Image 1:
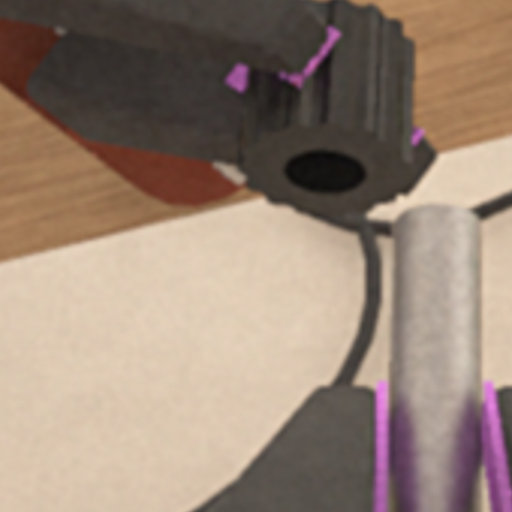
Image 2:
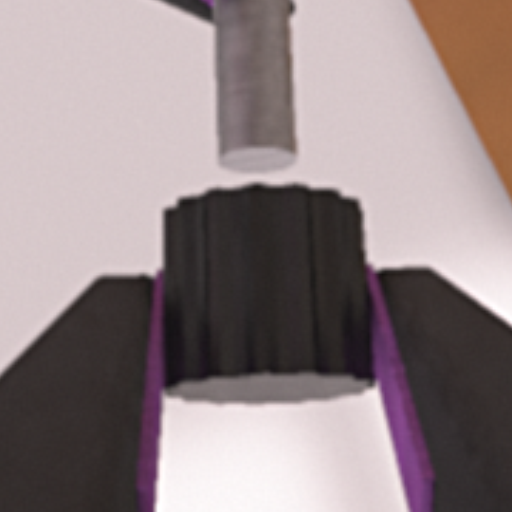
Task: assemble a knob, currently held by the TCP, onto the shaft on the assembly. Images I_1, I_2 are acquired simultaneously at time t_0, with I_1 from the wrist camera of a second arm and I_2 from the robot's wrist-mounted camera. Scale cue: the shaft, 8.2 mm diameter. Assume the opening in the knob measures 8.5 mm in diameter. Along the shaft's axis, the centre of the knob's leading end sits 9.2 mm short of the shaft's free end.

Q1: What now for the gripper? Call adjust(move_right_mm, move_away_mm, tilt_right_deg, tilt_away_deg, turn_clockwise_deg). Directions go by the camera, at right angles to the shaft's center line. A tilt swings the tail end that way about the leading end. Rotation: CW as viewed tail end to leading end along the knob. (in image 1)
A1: adjust(11.1, -6.1, 0, 0, 0)
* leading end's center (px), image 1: (325, 172)
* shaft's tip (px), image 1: (437, 225)
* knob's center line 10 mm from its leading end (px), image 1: (330, 92)
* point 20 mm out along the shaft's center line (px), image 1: (439, 55)
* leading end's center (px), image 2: (262, 213)
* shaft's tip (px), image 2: (257, 161)
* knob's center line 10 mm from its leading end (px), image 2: (266, 325)
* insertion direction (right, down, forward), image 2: [-0.03, -0.93, 0.36]
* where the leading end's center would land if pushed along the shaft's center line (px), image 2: (258, 116)
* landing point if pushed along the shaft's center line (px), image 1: (320, 252)
